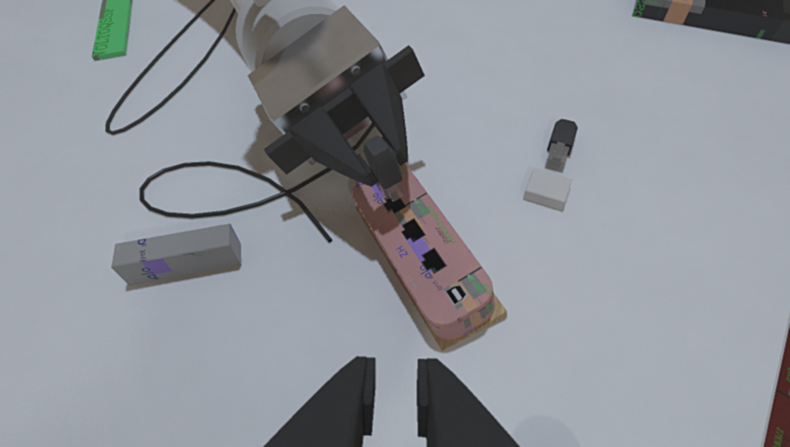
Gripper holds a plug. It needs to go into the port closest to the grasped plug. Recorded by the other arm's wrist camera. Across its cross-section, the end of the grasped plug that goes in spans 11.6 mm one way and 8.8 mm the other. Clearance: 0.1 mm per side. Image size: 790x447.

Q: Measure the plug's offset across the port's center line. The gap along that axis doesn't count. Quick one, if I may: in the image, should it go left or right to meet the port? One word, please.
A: left
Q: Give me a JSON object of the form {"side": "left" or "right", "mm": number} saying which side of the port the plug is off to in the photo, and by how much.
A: {"side": "right", "mm": 1.5}
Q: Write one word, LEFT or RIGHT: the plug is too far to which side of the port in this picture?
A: RIGHT
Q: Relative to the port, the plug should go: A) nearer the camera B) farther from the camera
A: B
